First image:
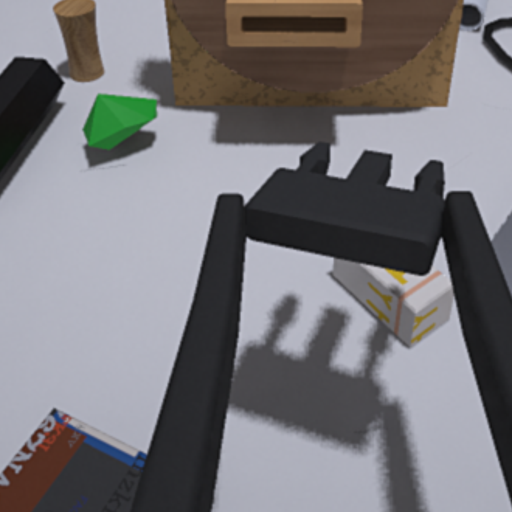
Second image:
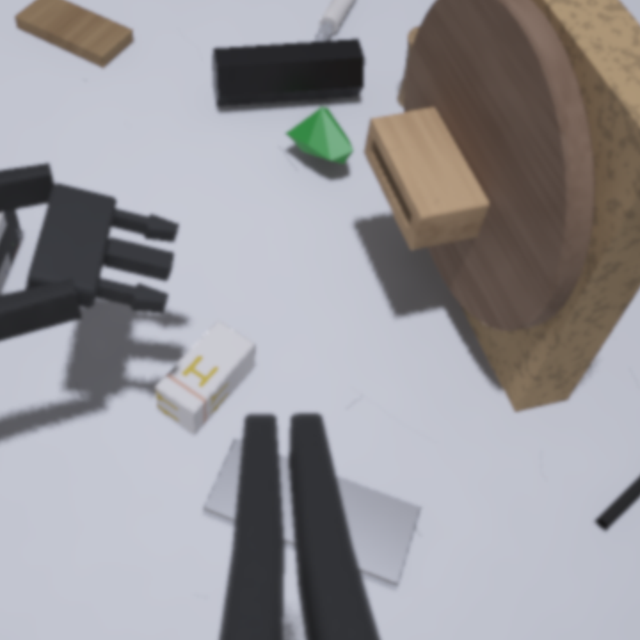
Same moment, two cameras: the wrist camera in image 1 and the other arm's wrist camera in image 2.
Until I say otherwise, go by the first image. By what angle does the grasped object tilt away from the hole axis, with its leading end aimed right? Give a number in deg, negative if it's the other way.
17.8
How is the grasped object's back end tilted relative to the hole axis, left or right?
Left
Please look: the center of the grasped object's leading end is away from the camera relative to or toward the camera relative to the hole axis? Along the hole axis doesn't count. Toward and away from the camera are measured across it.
Toward
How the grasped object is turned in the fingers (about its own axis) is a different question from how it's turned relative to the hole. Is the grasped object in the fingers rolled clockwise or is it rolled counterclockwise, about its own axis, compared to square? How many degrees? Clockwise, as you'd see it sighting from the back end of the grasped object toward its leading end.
Clockwise, 2.6°
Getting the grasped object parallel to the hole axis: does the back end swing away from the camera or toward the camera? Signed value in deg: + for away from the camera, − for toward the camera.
16.9
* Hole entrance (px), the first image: (293, 25)
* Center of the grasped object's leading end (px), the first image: (378, 162)
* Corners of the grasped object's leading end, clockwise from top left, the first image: (317, 141), (443, 161), (441, 184), (316, 163)
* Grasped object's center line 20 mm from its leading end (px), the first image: (356, 199)
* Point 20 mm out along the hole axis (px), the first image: (293, 58)
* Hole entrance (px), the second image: (390, 182)
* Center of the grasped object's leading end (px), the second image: (171, 267)
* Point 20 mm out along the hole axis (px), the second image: (329, 193)
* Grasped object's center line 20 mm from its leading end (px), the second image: (102, 250)
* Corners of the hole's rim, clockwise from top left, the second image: (373, 137), (412, 215), (408, 229), (370, 152)
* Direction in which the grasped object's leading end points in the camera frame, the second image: [0.96, 0.23, 0.15]
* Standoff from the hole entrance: 73.9 mm
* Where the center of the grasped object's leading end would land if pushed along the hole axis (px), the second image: (417, 220)
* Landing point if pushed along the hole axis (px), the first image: (357, 12)
